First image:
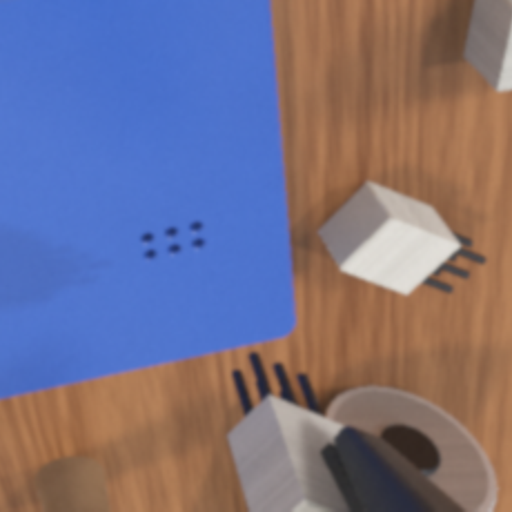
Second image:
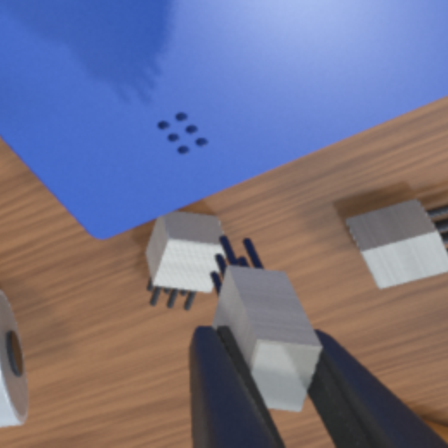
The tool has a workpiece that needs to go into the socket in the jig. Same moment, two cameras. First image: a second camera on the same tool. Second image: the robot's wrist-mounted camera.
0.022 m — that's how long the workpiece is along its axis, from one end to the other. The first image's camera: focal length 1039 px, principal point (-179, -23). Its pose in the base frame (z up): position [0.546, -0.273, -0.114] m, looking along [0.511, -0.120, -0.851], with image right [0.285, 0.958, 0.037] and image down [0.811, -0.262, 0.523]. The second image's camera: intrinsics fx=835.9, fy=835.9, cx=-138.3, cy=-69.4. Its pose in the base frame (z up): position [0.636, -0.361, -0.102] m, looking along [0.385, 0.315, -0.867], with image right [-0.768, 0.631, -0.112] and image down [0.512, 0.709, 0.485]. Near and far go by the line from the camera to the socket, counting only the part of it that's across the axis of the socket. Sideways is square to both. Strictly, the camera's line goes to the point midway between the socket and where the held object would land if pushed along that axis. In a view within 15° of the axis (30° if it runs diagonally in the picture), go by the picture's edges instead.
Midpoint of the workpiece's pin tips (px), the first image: (269, 374)
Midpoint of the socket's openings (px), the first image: (173, 241)
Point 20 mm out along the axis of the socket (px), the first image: (223, 357)
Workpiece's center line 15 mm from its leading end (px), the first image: (307, 483)
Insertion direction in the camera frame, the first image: [-0.04, -0.52, 0.85]
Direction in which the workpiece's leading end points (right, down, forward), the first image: [0.09, -0.47, 0.88]
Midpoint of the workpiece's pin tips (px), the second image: (230, 257)
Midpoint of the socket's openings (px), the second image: (182, 134)
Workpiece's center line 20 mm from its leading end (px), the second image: (275, 366)
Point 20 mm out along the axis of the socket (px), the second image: (210, 222)
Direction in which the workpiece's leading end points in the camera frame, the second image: [0.11, -0.36, 0.93]
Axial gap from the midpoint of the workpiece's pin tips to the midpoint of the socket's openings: 24 mm
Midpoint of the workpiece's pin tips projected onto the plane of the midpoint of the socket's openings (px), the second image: (194, 149)
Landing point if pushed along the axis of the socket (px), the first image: (202, 234)

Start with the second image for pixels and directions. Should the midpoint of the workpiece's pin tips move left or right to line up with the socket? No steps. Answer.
Left

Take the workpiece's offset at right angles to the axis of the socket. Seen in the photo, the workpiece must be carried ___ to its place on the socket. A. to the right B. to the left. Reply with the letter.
B

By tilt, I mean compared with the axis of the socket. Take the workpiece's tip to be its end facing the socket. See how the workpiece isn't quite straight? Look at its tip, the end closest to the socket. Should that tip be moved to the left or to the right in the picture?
Right

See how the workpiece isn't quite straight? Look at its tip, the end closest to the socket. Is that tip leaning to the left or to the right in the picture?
Left

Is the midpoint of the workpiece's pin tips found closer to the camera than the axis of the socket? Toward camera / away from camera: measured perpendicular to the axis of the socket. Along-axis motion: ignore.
No

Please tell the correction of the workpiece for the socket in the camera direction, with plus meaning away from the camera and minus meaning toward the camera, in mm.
-4 mm

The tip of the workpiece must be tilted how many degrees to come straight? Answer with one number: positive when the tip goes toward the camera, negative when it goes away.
+7.4°

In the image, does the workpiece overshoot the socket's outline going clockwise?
Yes.

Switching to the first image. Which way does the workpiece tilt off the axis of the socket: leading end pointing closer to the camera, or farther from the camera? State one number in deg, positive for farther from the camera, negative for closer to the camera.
6.2
